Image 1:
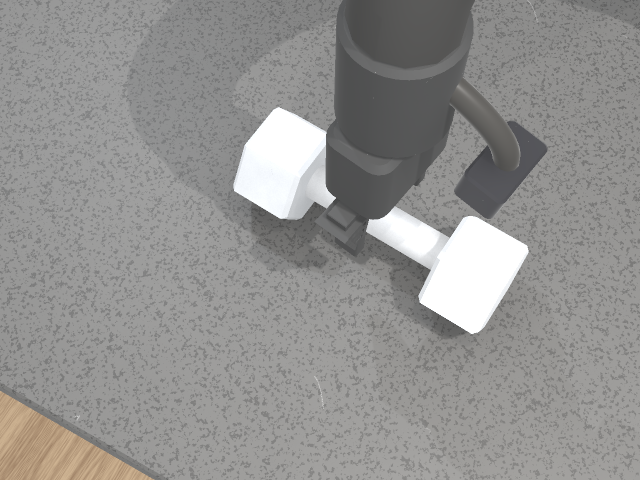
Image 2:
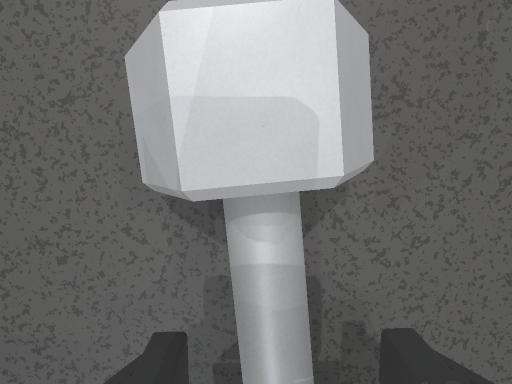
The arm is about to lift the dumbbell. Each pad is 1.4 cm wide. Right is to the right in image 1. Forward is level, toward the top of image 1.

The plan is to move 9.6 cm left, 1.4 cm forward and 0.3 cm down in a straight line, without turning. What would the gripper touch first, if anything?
The dumbbell
